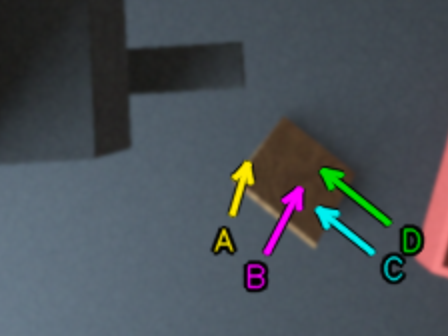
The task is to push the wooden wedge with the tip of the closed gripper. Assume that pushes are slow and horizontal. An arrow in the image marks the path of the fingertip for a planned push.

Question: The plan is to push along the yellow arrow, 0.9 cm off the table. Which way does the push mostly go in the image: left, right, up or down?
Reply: up

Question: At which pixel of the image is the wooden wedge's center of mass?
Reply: [289, 185]

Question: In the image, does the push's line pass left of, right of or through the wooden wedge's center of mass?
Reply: Left of it

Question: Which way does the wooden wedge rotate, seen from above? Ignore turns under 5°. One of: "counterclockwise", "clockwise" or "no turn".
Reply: clockwise
